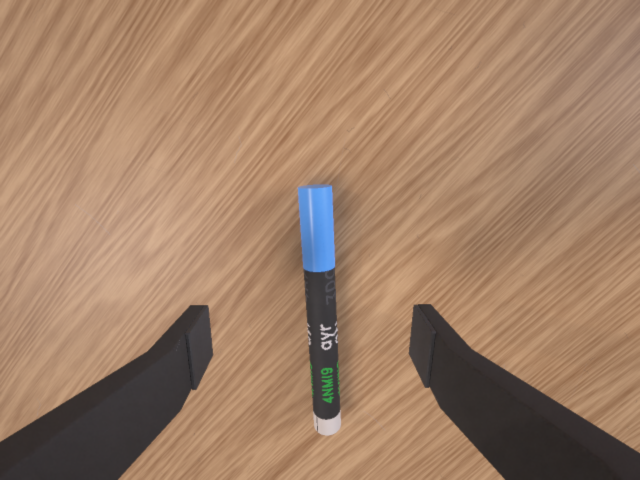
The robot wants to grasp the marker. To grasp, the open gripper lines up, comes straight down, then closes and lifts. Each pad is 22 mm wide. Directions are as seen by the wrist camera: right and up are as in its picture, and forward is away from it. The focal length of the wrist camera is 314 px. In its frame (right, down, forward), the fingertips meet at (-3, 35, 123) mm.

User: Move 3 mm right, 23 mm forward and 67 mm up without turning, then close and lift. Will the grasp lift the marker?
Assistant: Yes.

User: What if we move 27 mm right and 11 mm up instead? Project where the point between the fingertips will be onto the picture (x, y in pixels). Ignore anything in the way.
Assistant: (379, 301)

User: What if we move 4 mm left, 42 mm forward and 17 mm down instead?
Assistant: (306, 339)
